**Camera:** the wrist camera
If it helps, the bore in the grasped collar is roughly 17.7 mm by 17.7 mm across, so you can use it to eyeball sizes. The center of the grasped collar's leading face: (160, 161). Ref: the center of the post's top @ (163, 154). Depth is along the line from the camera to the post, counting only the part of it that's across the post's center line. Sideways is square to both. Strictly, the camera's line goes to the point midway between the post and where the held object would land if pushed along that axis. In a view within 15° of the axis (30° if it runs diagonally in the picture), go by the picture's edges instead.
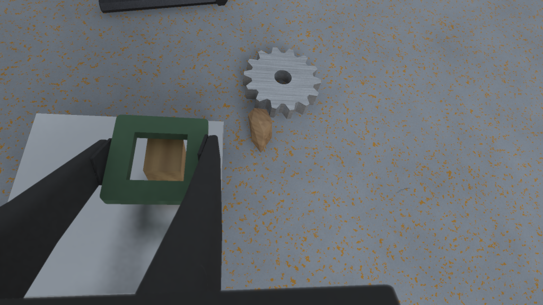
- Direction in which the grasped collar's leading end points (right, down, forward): [-0.15, 0.46, 0.87]
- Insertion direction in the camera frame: [-0.14, 0.44, 0.89]
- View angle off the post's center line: 26.9 degrees
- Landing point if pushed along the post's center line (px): (161, 165)
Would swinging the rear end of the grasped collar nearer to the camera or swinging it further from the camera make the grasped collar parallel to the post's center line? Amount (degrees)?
1.5 degrees nearer
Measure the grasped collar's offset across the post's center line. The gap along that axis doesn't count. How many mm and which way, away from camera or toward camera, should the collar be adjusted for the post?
3.7 mm away from the camera.
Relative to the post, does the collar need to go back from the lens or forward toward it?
Back from the lens, 3.7 mm.
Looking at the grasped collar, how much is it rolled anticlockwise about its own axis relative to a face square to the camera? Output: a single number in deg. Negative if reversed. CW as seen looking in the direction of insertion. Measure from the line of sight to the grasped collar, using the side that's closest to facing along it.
-21.8
